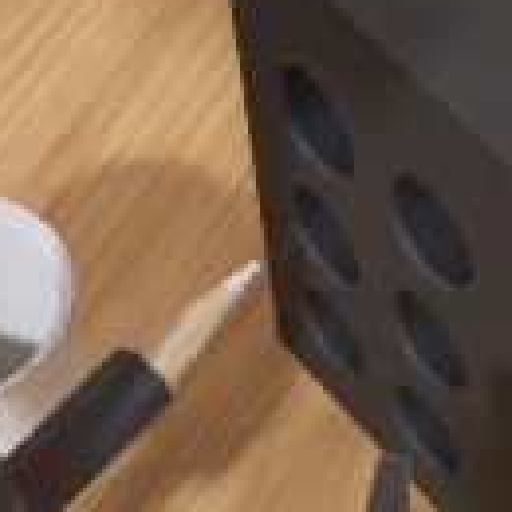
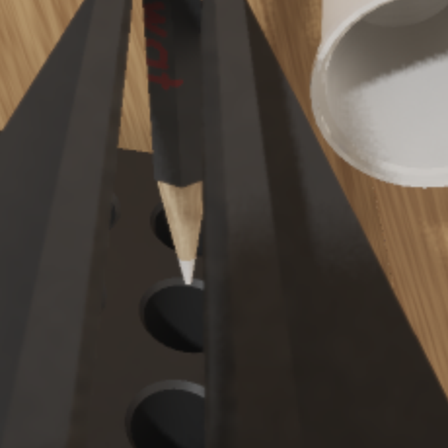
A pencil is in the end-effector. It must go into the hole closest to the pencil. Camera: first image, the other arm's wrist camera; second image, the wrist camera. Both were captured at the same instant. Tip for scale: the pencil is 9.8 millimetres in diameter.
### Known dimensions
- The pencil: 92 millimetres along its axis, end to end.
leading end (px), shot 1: x=256, y=264
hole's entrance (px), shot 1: x=323, y=238
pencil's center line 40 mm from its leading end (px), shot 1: x=45, y=472
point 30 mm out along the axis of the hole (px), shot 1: x=146, y=348
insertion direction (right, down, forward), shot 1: [0.77, -0.55, 0.32]
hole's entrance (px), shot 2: x=187, y=313
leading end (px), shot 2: x=188, y=282
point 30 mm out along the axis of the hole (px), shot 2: x=213, y=177
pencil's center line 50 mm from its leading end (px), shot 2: x=172, y=4
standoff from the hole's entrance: 12 mm
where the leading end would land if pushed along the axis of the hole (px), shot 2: x=178, y=335
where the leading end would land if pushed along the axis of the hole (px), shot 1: x=327, y=220
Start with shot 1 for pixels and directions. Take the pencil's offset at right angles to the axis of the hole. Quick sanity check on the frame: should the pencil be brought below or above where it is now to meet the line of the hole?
Below
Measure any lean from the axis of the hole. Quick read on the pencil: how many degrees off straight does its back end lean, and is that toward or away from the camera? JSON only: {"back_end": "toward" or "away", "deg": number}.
{"back_end": "toward", "deg": 2}
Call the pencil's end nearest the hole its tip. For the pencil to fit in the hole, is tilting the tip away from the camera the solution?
No
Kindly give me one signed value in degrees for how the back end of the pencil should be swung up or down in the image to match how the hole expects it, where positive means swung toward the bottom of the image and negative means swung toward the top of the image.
-12°
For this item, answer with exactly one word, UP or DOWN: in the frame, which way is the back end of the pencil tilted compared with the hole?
DOWN
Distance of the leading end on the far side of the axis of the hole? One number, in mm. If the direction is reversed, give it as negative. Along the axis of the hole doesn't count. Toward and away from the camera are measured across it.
-5
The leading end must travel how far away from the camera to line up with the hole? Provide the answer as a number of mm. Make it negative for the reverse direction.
5
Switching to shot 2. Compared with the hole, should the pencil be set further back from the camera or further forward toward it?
Further back
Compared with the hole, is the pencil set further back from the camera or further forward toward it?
Further forward
